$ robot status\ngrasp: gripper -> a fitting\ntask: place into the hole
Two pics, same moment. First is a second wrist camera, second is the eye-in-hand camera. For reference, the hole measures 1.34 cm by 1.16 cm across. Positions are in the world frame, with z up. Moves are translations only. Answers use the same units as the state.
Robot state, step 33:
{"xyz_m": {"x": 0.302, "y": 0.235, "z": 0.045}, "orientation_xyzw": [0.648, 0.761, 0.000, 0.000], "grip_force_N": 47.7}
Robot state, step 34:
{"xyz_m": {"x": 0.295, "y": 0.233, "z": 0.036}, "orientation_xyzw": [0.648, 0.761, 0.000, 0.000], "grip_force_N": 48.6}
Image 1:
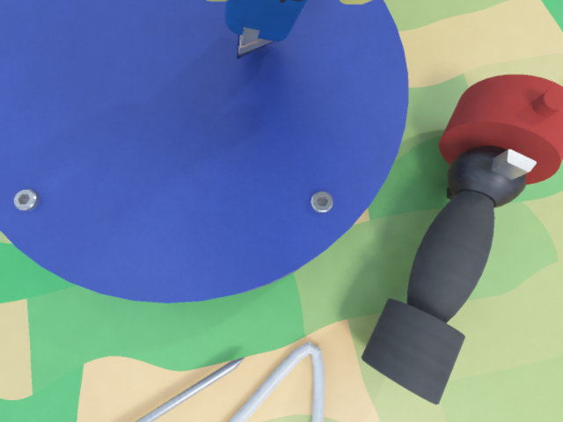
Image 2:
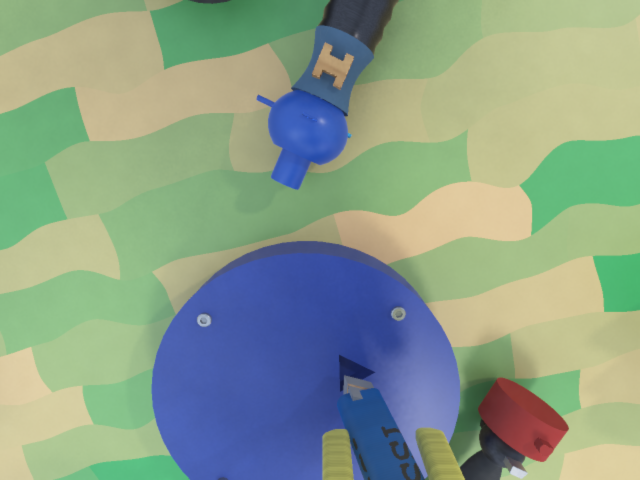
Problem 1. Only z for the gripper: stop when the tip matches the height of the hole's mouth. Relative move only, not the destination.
{"x": 0.000, "y": 0.000, "z": -0.003}
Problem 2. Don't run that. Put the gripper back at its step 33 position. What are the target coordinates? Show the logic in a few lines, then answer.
Now at {"x": 0.295, "y": 0.233, "z": 0.036}
Move by {"x": 0.007, "y": 0.002, "z": 0.009}
x: 0.295 + 0.007 = 0.302
y: 0.233 + 0.002 = 0.235
z: 0.036 + 0.009 = 0.045
=> {"x": 0.302, "y": 0.235, "z": 0.045}
